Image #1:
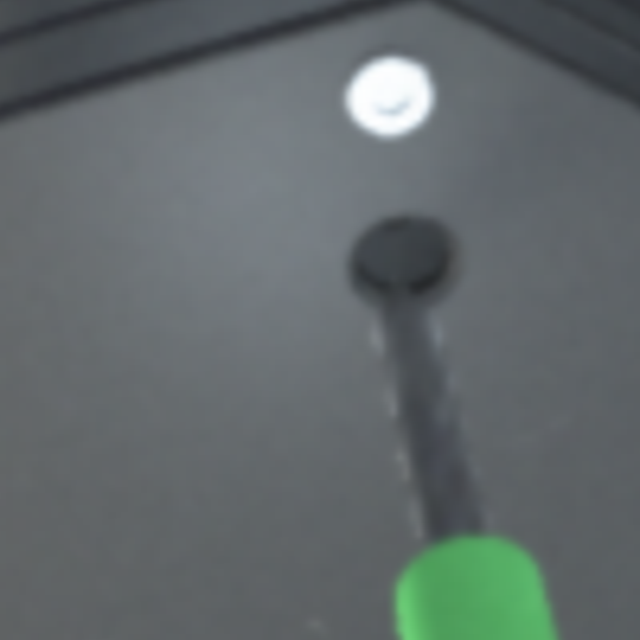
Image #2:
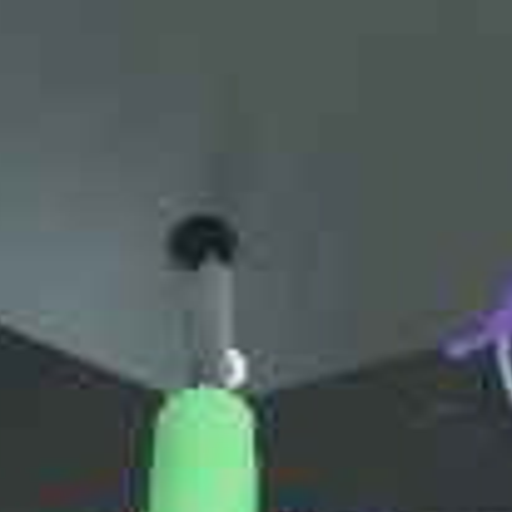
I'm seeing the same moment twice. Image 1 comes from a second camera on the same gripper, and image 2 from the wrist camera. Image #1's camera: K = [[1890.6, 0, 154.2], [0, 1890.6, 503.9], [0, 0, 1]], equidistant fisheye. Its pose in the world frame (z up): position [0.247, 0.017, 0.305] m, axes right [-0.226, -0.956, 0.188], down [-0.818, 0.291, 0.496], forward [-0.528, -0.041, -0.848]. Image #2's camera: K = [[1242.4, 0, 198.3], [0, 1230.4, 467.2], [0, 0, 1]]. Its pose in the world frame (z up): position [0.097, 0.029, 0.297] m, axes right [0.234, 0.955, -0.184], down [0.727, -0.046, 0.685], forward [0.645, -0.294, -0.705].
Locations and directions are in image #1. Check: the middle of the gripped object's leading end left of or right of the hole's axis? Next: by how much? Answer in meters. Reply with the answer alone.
left, 0.001 m

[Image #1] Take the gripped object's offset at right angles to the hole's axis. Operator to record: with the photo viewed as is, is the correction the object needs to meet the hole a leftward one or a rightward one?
Rightward

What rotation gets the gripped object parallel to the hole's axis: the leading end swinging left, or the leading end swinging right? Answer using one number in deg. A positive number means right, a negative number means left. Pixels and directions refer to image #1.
1
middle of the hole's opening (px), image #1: [405, 265]
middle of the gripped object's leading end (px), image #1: [393, 278]
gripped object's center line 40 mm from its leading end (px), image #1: [471, 609]
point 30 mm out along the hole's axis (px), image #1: [455, 496]
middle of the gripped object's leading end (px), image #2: [212, 256]
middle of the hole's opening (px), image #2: [201, 250]
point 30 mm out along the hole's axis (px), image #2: [200, 373]
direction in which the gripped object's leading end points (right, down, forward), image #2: [0.03, -0.58, 0.81]
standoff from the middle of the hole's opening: 0.002 m
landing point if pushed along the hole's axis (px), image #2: [212, 249]
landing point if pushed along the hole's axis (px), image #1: [390, 266]
